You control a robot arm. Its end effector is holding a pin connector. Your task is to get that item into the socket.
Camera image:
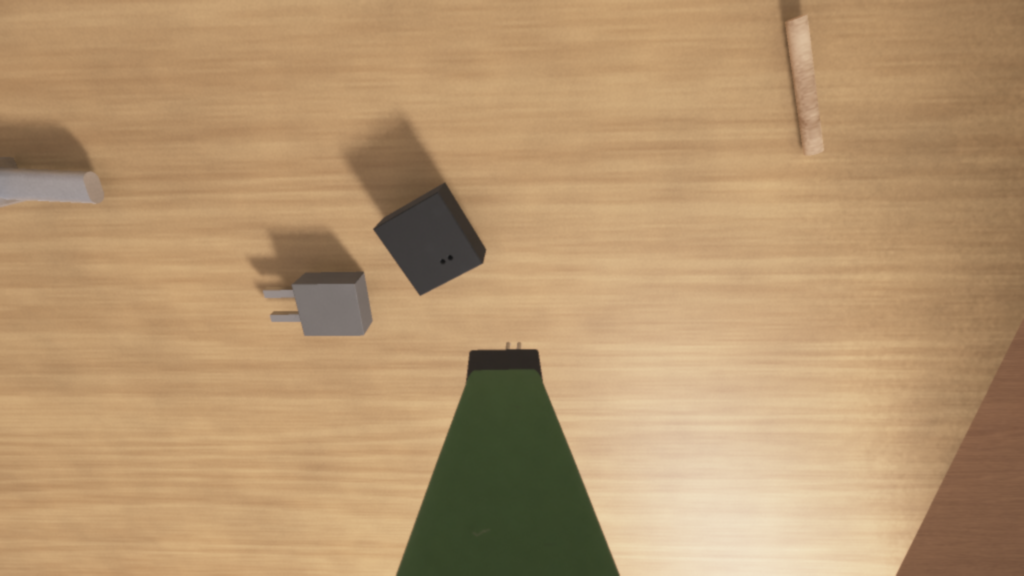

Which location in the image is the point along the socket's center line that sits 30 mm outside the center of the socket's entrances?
[432, 292]
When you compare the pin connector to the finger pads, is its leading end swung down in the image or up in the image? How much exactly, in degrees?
Can't tell exactly from this view: somewhere between 3.0° up and 27.0° down. A closer look or another angle would help.
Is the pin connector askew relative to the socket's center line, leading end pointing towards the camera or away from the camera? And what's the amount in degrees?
Hard to tell from this view: probably between 26.0° towards and 10.0° away. A closer look or another angle would help.
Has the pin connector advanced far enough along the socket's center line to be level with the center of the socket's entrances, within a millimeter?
No
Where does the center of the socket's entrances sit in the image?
[446, 259]
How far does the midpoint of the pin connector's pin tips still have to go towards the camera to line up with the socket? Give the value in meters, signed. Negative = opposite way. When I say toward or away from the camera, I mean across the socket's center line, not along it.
0.0043
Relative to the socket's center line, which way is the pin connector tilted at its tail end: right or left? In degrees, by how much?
Hard to tell from this view: probably between 11.0° left and 22.0° right. I'd look again from closer, or from another side.
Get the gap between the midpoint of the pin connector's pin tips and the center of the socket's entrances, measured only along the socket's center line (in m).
0.0441 m
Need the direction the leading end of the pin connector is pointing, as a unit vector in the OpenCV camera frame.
[0.05, -0.38, 0.92]
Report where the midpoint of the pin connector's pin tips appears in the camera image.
[513, 343]
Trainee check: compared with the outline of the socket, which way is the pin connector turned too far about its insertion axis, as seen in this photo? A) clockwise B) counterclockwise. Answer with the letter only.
A
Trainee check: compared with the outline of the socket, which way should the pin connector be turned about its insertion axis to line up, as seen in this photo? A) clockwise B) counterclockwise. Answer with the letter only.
B
